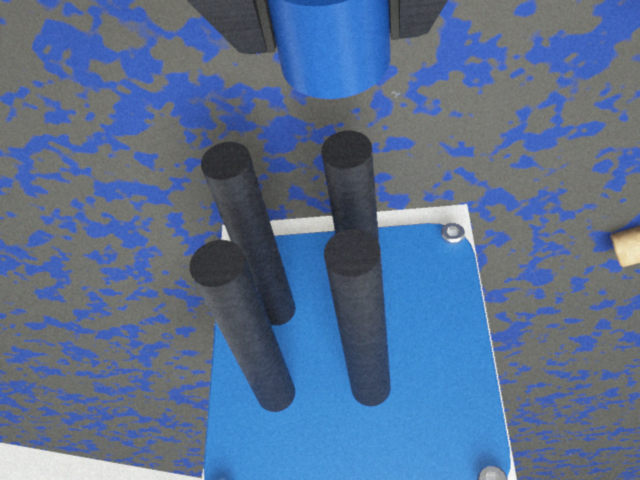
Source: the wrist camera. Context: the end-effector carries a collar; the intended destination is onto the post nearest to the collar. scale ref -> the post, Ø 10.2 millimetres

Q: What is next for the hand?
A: It's lined up and straight, so push it straight on.
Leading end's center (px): (335, 61)
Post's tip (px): (346, 149)
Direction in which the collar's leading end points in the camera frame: [0.11, 0.56, 0.82]
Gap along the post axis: 22.4 mm
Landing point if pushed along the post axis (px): (346, 149)
